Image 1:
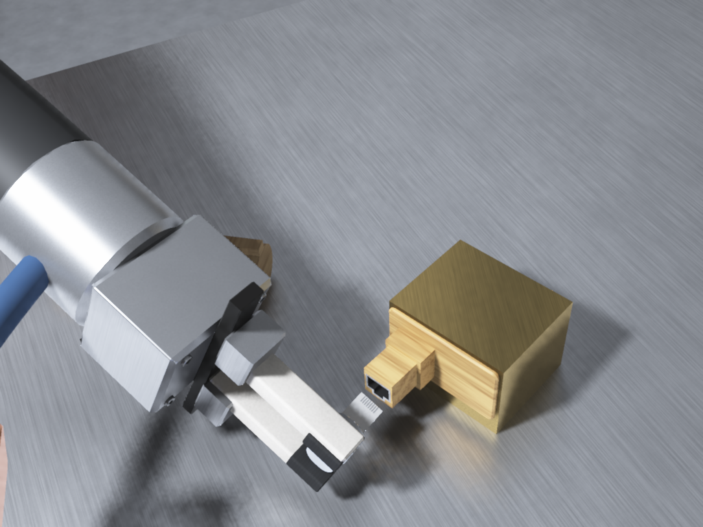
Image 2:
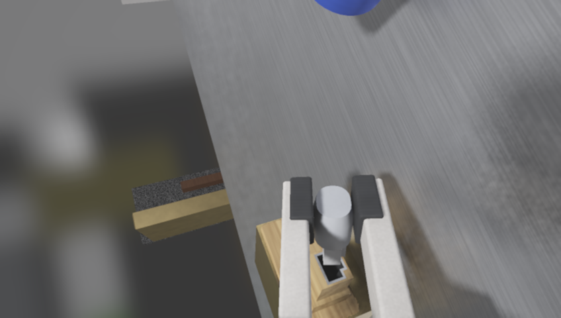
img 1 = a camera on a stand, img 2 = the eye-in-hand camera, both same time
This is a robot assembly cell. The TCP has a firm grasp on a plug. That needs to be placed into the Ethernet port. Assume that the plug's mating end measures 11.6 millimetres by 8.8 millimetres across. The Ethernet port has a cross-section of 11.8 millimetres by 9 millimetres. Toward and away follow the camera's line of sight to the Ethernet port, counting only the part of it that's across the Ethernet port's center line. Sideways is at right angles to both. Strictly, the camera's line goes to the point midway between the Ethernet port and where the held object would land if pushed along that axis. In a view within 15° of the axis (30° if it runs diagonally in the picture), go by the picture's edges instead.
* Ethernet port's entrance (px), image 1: [378, 388]
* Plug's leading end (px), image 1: [369, 404]
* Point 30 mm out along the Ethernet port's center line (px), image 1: [328, 434]
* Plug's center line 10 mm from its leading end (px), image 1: [355, 420]
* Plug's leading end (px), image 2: [330, 251]
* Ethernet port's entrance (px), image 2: [329, 266]
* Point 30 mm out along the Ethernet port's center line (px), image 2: [346, 233]
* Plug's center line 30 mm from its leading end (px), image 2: [333, 208]
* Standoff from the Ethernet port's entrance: 8.6 mm
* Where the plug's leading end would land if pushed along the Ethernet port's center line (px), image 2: [326, 260]
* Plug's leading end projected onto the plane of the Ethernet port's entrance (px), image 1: [383, 391]
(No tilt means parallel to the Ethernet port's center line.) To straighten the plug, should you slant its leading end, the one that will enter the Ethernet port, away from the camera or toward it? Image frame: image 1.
toward
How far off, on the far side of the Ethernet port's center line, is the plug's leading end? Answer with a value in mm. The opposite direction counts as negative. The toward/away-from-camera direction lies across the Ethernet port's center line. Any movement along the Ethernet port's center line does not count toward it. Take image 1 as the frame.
-1.3
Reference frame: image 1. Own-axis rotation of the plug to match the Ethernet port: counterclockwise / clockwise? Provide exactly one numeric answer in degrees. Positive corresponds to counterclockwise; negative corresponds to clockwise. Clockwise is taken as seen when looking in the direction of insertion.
22.8
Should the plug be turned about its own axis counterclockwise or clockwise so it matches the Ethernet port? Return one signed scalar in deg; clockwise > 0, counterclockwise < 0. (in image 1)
-22.8
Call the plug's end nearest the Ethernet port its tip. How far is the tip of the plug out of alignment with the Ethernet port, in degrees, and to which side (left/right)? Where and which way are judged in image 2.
10.3 degrees, right
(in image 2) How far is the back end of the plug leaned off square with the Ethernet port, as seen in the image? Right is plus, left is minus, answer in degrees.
-10.3°
